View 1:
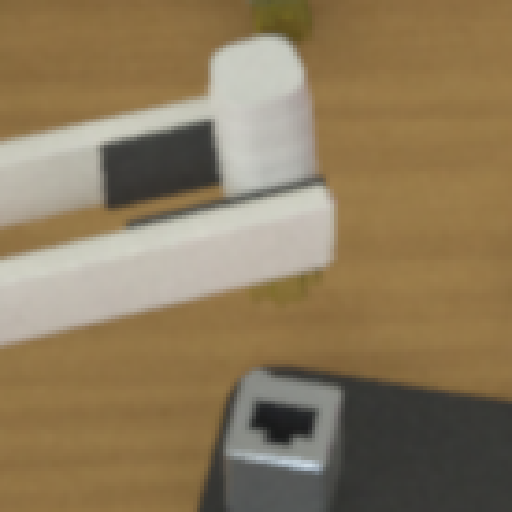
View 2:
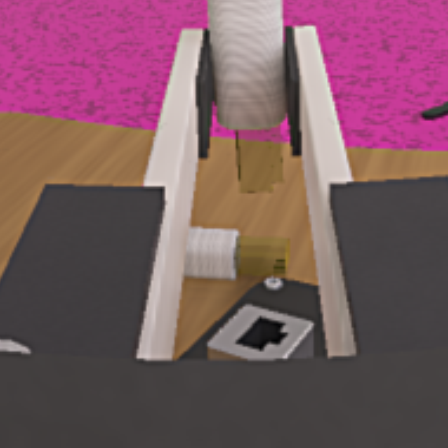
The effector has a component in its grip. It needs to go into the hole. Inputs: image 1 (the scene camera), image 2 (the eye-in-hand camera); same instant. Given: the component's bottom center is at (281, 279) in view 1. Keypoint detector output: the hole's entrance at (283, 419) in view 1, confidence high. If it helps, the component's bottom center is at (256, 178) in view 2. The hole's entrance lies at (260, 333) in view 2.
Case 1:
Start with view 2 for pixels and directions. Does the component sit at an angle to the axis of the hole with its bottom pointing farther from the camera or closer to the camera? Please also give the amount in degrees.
farther, 3°
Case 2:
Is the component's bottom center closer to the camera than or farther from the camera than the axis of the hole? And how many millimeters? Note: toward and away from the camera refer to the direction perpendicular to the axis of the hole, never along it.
0 mm
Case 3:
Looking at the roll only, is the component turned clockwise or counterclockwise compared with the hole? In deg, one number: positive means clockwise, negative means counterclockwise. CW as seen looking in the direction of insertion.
-29
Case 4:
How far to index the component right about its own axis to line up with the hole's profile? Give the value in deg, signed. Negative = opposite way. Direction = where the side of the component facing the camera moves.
-29
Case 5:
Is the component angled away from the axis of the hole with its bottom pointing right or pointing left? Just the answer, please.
right
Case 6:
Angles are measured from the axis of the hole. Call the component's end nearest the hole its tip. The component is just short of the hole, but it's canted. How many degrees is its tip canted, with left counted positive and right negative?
-2°
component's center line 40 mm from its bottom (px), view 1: (262, 112)
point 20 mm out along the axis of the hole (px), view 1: (282, 353)
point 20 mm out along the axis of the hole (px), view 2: (258, 261)
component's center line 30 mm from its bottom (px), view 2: (247, 46)
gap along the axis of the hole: 41 mm
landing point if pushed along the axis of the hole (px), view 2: (261, 333)
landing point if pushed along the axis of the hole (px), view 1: (283, 419)
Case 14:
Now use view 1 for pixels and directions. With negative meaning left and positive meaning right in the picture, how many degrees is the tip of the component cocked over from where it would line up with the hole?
3°
